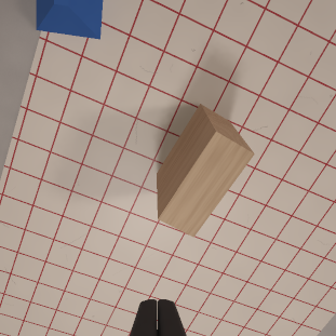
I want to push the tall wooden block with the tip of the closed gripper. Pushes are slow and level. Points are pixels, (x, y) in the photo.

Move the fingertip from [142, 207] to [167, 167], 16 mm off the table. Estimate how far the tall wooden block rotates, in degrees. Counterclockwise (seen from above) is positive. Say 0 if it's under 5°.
-9

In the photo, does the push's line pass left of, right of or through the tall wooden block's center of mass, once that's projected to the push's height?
Left of it

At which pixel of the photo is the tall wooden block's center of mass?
[197, 165]

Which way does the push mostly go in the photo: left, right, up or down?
up
